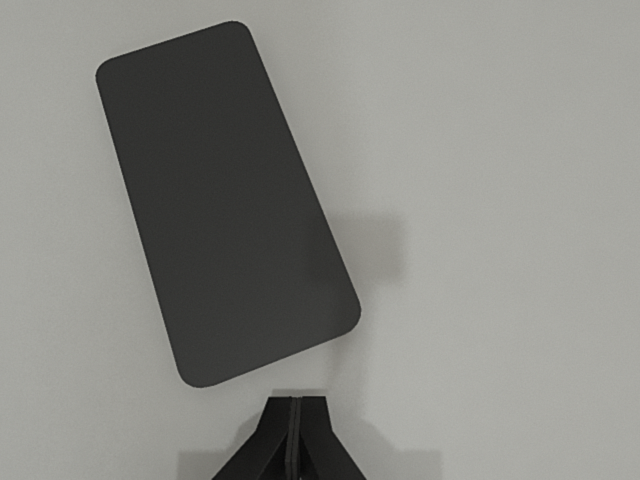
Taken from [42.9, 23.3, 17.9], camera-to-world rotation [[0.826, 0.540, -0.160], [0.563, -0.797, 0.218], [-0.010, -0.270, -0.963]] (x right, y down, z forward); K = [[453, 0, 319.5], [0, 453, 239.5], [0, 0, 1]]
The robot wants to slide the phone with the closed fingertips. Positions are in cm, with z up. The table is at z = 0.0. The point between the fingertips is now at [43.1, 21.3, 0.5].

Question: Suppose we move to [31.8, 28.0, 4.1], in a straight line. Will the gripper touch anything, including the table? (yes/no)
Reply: yes
